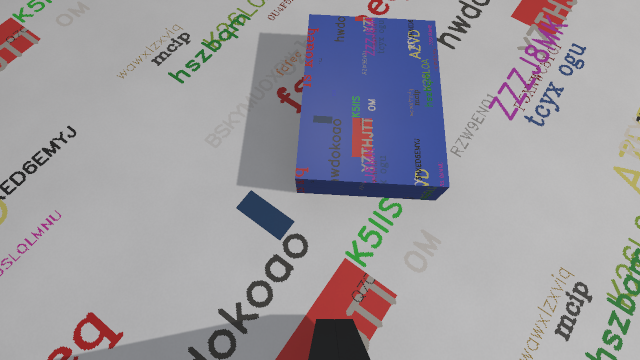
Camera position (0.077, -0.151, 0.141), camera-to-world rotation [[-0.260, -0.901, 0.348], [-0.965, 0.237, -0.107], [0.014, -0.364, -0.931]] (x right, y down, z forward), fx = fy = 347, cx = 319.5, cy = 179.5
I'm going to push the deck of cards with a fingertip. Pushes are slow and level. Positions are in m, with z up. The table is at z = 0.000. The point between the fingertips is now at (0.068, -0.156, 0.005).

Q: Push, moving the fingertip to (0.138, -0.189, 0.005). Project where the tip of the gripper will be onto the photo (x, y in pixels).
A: (362, 146)

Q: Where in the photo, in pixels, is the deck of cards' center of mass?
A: (369, 102)

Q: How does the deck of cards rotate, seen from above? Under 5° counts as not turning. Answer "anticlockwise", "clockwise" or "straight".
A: straight

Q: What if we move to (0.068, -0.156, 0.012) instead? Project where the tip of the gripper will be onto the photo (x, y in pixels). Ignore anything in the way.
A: (334, 338)

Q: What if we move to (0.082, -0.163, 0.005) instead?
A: (341, 293)

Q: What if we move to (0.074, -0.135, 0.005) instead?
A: (272, 338)
